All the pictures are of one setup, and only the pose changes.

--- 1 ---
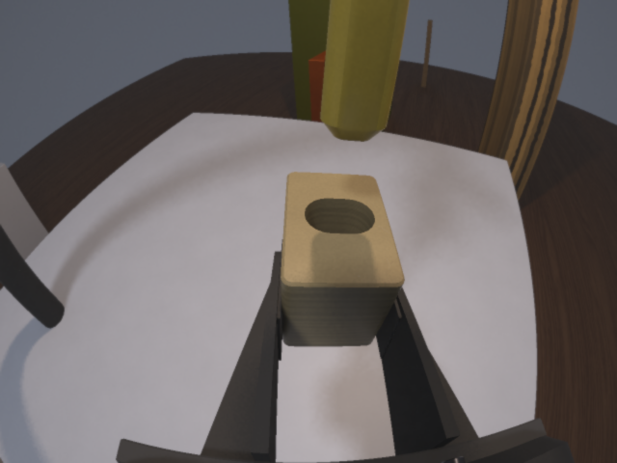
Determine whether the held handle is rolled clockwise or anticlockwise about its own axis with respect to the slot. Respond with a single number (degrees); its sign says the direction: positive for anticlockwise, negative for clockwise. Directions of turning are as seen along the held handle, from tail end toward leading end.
0
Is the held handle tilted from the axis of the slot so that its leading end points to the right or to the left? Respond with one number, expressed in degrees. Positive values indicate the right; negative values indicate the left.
0
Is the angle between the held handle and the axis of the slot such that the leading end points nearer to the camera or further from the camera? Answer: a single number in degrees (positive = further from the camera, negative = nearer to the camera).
0
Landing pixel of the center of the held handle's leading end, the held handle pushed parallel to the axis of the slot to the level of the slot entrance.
(338, 214)

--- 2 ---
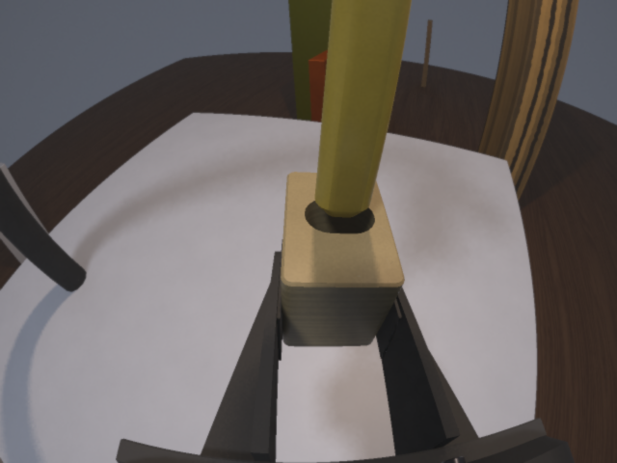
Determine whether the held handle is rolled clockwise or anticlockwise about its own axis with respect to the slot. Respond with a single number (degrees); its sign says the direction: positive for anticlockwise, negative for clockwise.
0
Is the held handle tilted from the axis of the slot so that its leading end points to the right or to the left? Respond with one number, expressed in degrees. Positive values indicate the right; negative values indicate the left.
0
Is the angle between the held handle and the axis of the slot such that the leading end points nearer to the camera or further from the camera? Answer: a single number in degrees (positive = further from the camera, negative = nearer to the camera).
0
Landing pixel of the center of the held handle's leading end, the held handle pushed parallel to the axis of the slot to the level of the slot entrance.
(340, 215)

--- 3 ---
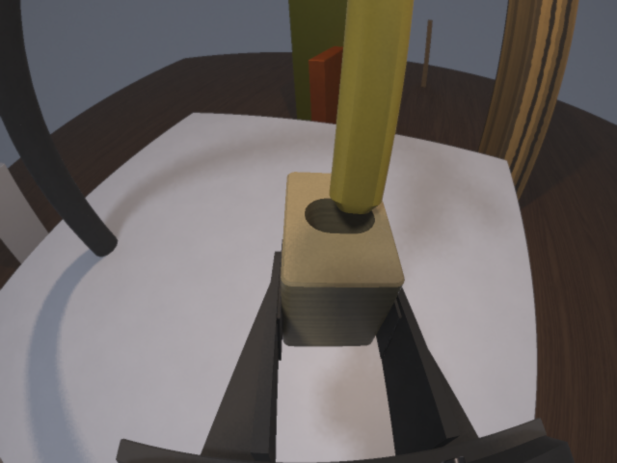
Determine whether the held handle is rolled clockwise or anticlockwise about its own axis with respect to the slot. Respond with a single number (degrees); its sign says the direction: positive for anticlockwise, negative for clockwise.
-5
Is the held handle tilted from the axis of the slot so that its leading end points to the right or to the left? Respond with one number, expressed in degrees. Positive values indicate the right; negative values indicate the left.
2
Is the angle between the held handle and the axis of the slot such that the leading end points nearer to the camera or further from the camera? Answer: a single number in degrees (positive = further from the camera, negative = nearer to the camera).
-10
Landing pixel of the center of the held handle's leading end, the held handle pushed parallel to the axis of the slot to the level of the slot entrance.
(353, 209)

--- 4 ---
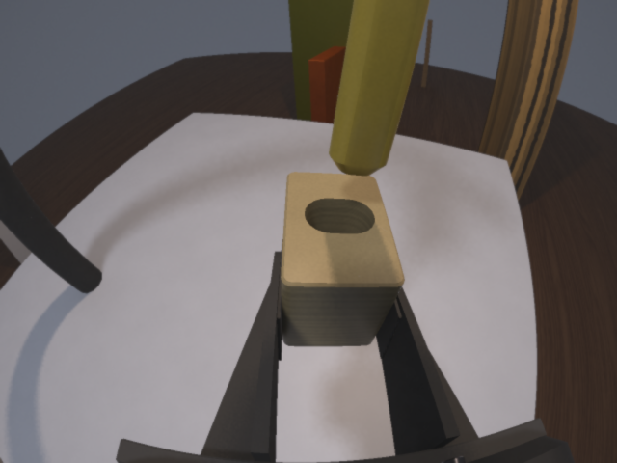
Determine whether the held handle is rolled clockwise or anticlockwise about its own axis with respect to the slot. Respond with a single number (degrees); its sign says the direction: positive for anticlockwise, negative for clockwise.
1
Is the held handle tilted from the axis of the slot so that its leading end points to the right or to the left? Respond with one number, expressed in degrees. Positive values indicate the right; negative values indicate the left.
-3
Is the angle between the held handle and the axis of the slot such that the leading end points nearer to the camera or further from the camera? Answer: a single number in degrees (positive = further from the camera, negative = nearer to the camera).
-1
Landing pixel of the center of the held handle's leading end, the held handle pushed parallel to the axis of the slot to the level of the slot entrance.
(347, 210)

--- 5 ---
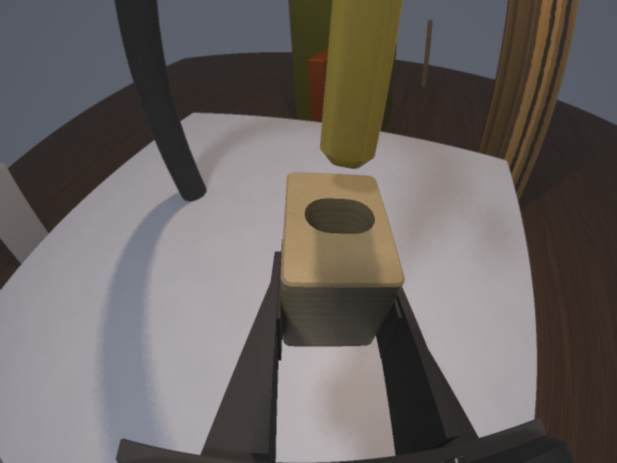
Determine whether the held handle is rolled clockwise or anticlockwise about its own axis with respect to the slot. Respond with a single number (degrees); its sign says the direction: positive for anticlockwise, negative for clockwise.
-14
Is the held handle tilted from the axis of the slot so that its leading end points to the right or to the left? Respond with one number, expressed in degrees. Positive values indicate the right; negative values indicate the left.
0
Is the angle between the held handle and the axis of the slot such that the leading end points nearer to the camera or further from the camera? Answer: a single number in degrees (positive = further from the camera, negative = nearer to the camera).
0
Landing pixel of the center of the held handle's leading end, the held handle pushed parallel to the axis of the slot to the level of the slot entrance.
(340, 196)

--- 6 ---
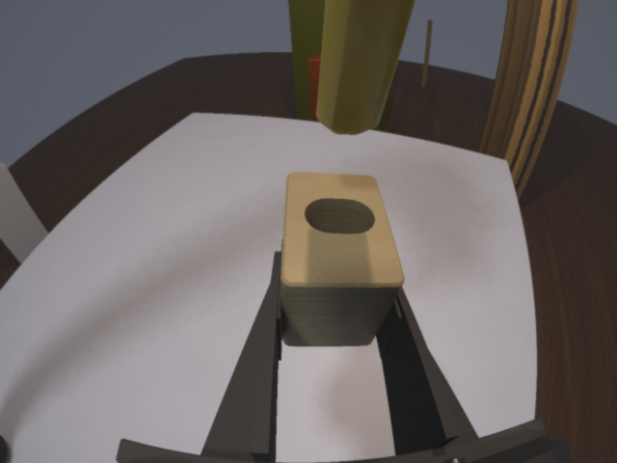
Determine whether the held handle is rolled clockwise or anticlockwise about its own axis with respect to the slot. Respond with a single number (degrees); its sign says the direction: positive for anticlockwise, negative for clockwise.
2
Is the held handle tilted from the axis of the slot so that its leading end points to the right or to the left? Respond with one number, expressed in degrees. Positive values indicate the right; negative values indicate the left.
-3
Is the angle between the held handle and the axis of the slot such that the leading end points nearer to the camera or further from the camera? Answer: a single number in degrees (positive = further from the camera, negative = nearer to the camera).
22
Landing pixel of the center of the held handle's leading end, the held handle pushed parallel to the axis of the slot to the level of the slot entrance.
(335, 202)

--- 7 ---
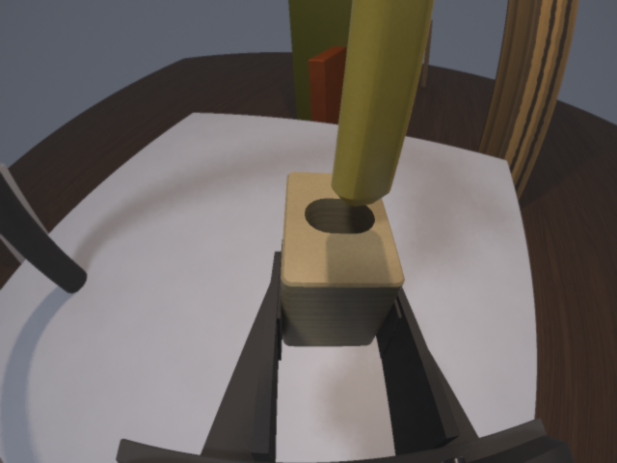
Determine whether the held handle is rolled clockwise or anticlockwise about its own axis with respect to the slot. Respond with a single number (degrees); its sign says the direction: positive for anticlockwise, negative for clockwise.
15
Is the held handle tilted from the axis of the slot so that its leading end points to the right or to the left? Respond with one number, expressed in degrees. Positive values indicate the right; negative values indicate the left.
0
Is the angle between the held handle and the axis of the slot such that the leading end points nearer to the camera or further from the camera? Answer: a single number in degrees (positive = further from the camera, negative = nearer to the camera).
0
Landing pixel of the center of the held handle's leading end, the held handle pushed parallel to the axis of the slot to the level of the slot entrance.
(352, 227)

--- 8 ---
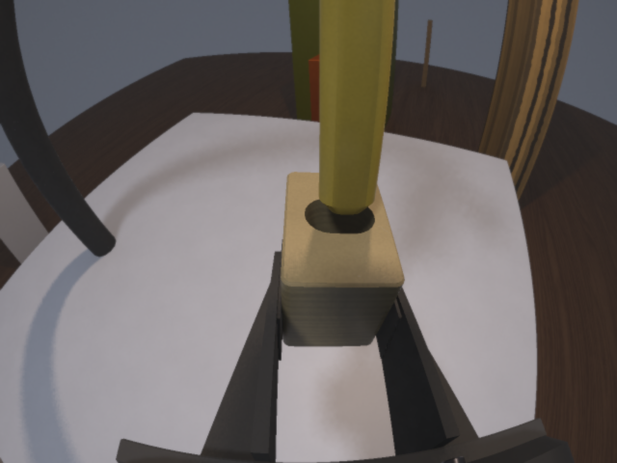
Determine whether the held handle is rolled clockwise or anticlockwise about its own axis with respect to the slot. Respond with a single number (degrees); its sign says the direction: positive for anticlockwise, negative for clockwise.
-1
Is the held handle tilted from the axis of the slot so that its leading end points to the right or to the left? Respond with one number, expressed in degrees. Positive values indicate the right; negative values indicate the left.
5
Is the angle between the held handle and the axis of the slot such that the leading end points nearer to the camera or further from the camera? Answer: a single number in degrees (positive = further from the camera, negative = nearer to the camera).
-3
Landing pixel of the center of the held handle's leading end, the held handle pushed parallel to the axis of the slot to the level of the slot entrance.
(344, 215)
